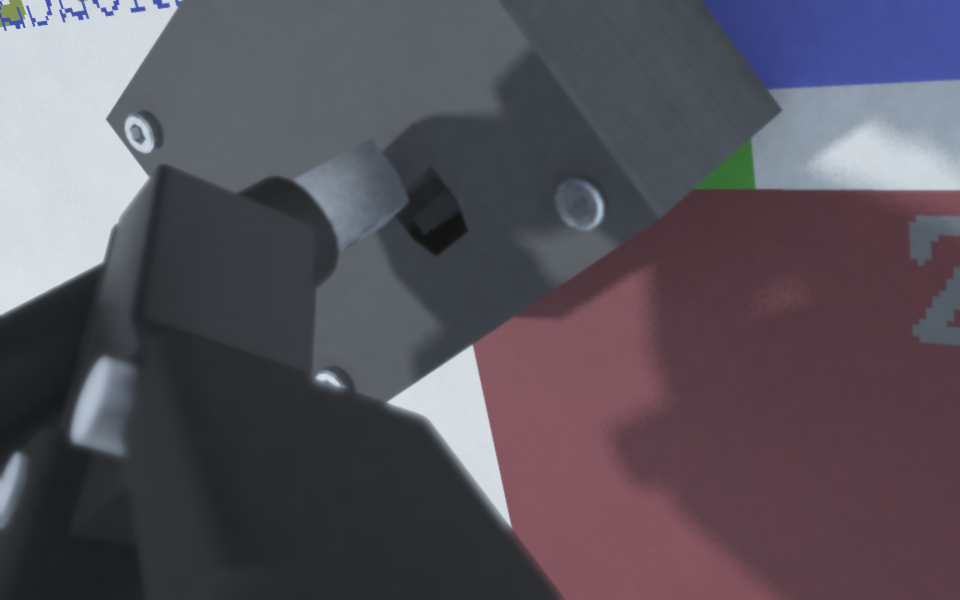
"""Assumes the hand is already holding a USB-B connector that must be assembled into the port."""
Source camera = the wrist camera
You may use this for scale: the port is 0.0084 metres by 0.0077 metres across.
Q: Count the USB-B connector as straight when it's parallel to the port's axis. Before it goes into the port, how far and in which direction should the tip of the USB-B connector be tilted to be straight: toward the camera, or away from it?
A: 5.1° away from the camera
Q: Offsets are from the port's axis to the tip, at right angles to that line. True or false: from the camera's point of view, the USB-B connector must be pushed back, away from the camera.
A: False
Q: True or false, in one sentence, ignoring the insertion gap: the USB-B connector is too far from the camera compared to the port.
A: True, it is too far from the camera.
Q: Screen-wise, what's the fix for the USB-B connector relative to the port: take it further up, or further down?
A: Take it further down on the screen.
